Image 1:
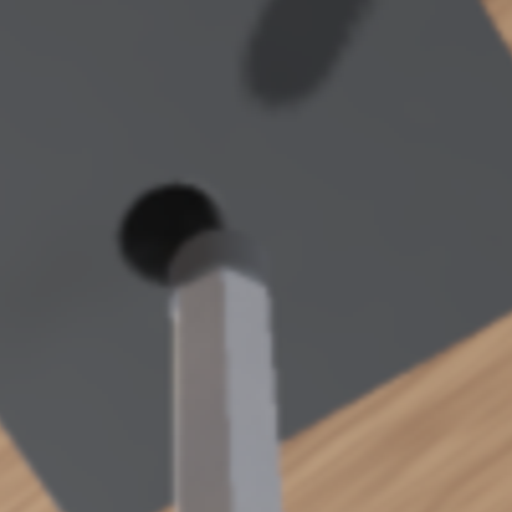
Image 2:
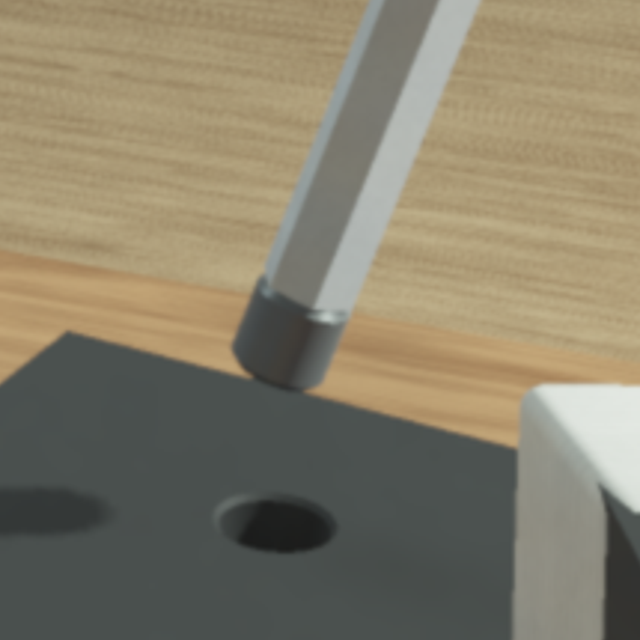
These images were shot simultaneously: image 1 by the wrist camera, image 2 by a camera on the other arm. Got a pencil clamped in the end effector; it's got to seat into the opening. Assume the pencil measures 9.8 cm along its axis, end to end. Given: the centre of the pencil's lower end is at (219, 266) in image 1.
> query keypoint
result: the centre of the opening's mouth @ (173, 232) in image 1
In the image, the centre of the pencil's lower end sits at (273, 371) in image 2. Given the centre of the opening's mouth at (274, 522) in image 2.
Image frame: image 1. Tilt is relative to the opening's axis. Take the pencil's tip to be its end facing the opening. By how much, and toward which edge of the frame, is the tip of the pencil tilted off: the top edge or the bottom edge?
15° toward the top edge
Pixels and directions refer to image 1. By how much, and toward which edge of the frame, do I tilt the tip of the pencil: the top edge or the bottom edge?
15° toward the bottom edge
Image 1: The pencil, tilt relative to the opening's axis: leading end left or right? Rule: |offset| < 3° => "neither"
Right
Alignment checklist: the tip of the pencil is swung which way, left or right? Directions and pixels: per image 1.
right
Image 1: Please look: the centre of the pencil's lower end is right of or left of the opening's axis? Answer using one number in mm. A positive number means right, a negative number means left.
3
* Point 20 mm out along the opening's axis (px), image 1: (201, 273)
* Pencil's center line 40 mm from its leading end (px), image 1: (226, 461)
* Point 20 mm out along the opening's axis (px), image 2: (288, 351)
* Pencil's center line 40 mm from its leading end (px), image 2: (415, 22)
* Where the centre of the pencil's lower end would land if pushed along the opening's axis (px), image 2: (262, 511)
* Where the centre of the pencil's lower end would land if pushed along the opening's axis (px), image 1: (195, 233)
